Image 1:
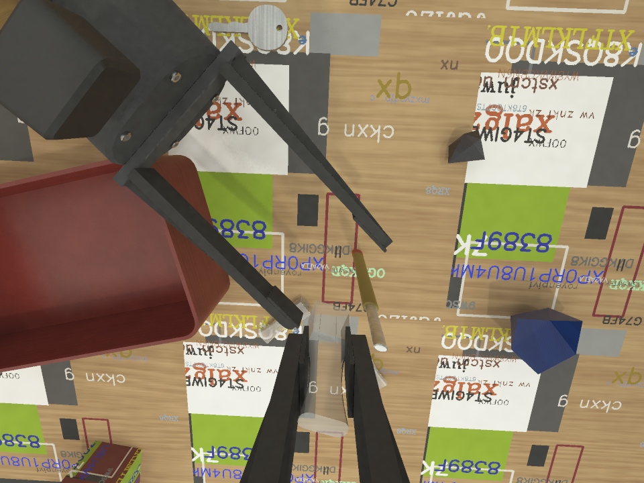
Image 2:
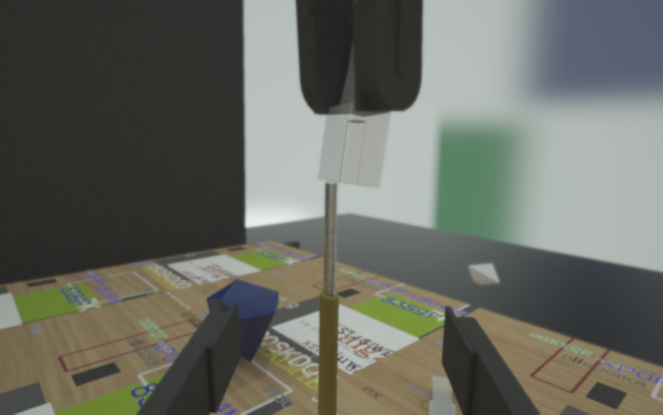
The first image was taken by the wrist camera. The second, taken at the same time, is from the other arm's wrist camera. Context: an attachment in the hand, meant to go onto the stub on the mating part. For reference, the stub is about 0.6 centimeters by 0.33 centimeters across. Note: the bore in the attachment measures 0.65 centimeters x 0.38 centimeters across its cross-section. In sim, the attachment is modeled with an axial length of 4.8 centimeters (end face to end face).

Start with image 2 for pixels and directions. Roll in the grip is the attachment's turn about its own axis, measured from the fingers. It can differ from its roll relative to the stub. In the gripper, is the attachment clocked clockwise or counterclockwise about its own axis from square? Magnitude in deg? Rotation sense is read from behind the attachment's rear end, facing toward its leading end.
clockwise, 19°
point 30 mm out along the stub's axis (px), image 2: (333, 83)
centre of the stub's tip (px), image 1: (380, 348)
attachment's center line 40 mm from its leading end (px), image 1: (324, 400)
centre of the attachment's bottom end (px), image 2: (347, 183)
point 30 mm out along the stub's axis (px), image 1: (393, 401)

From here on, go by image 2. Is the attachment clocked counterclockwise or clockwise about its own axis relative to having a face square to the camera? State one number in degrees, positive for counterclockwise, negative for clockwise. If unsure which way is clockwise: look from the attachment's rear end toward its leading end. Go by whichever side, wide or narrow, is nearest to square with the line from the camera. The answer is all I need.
28
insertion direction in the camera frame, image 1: [0.03, -0.26, 0.96]

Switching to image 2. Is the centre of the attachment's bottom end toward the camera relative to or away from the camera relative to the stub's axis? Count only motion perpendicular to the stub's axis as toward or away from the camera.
toward

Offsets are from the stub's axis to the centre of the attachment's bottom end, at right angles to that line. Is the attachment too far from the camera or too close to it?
Too close to the camera, by 25.9 mm.
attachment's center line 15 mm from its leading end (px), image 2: (356, 124)

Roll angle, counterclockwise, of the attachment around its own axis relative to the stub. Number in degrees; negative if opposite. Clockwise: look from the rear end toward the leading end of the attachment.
-1
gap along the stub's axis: 1.8 mm
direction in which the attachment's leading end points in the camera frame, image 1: [0.05, -0.40, 0.91]
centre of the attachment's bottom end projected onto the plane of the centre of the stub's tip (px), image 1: (328, 313)

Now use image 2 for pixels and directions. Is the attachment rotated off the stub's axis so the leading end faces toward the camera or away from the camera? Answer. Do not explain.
toward

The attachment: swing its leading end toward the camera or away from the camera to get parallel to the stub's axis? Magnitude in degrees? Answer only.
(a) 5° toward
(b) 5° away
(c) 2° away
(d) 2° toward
b
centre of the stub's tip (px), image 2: (331, 181)
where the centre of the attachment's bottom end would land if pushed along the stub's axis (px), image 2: (347, 190)
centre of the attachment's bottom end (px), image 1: (328, 315)

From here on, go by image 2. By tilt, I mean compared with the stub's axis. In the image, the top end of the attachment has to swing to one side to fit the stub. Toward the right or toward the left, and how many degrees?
Toward the left, 7°
